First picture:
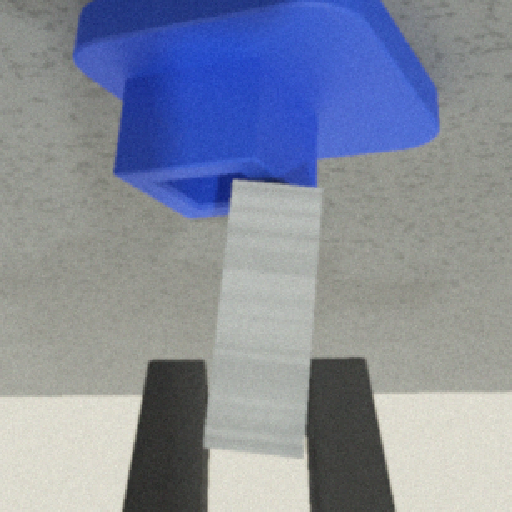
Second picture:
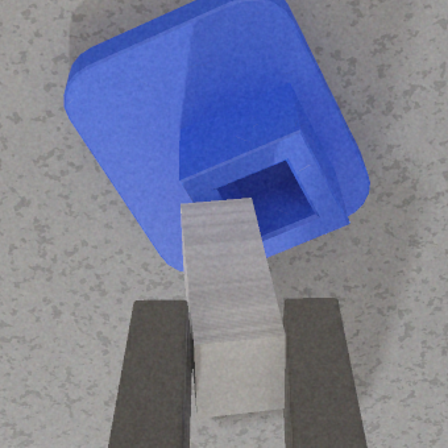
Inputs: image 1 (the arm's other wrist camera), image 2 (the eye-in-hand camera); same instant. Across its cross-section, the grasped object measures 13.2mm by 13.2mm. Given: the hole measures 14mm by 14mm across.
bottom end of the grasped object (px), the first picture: [277, 193]
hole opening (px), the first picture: [218, 192]
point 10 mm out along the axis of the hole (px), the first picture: [213, 255]
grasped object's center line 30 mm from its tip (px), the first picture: [257, 406]
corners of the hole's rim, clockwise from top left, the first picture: [158, 183], [238, 174], [275, 201], [200, 208]
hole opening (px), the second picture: [266, 204]
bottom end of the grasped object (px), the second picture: [217, 231]
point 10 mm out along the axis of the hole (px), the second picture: [272, 241]
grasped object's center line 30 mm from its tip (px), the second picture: [236, 349]
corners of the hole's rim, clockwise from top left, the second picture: [216, 191], [286, 162], [315, 216], [248, 244]
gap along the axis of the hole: 1.3 mm
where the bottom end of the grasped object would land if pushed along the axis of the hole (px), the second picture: [216, 226]
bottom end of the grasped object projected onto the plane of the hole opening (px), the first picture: [277, 185]
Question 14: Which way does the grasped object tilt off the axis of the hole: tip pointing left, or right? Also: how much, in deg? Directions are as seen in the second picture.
left, 4 degrees
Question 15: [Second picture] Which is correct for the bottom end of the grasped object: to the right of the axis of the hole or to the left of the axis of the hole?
left
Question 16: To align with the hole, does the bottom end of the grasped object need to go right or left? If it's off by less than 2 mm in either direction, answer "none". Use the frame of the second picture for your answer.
right
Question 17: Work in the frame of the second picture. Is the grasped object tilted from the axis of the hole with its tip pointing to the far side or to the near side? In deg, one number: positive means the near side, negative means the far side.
-6
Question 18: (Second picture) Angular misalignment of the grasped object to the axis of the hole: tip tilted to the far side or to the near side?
far side
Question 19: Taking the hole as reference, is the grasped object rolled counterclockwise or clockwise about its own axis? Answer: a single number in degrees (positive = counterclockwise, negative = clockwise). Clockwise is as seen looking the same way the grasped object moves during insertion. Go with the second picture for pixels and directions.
-24
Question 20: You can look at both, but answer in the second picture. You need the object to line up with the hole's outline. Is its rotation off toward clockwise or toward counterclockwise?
It's off toward clockwise.
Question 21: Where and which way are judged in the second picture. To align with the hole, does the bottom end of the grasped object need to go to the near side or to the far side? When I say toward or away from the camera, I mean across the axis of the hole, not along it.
near side
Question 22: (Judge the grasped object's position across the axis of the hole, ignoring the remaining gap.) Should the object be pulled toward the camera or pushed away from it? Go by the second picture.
pulled
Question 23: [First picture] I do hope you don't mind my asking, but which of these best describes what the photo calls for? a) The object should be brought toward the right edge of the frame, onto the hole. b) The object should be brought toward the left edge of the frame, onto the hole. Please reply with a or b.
b
